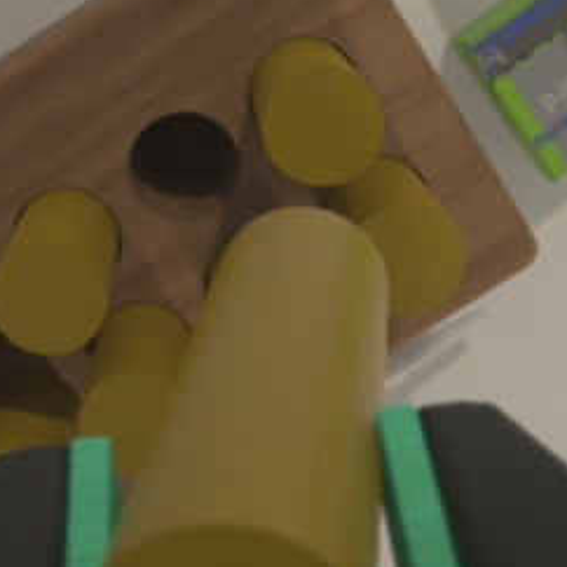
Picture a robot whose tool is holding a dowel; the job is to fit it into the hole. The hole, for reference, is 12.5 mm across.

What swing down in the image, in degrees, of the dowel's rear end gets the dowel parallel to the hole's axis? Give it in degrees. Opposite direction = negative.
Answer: -3
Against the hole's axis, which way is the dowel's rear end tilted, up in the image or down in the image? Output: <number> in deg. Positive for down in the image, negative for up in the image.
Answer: 3
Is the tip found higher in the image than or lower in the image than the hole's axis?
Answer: Higher
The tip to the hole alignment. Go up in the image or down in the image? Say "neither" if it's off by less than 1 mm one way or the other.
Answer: Down
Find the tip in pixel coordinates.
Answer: (302, 288)
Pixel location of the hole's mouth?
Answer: (184, 167)
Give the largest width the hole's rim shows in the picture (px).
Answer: 113
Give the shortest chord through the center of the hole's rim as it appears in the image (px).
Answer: 110
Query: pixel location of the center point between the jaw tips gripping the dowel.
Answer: (247, 460)
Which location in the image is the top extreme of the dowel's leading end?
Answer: (302, 206)
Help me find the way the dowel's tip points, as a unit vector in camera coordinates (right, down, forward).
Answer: [0.10, -0.22, 0.97]
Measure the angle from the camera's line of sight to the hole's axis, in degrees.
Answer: 12
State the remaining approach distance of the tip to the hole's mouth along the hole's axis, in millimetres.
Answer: Unclear from nearly end-on: probably 50 to 66 mm. A side view would settle it.
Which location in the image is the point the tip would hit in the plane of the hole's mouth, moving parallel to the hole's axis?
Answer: (256, 132)
